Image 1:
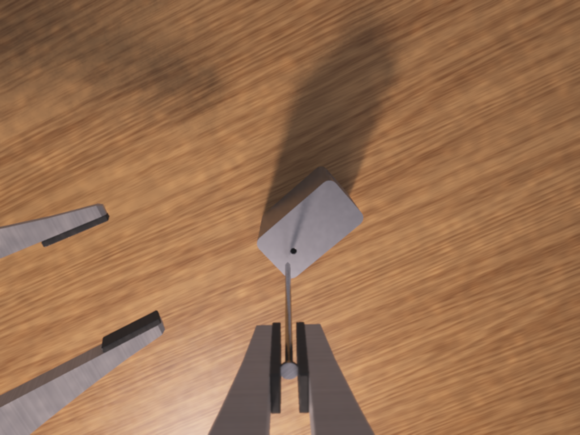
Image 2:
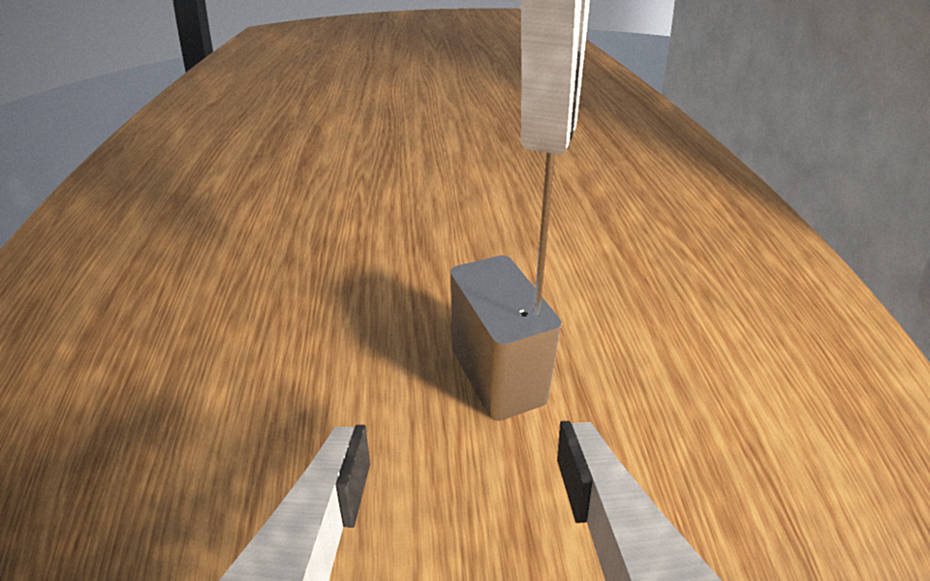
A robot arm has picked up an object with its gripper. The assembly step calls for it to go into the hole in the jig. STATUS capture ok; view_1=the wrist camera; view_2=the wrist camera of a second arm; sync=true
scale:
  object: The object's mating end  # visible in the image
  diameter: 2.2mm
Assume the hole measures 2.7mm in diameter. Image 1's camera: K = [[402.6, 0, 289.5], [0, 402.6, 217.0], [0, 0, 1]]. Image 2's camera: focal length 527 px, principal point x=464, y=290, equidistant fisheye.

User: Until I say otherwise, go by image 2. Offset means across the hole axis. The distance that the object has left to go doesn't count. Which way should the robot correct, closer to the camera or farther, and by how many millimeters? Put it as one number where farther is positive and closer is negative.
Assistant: +3.3 mm
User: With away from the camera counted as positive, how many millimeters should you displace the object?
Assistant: 3.3 mm
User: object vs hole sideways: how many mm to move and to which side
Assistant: 3.9 mm, left
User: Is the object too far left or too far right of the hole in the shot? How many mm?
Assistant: Right, 3.9 mm
